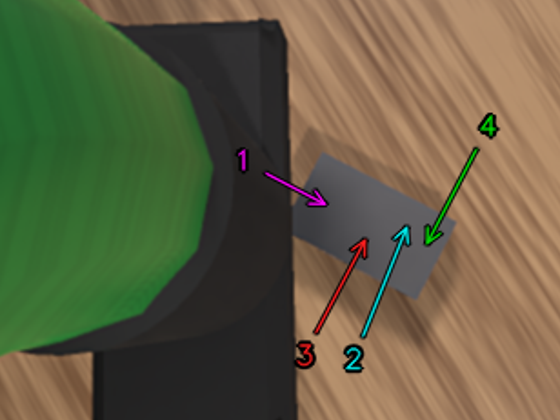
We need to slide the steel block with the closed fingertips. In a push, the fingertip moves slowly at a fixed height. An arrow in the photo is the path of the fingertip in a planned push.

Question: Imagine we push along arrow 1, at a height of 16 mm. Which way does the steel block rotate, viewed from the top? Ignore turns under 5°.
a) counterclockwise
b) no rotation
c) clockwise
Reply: b
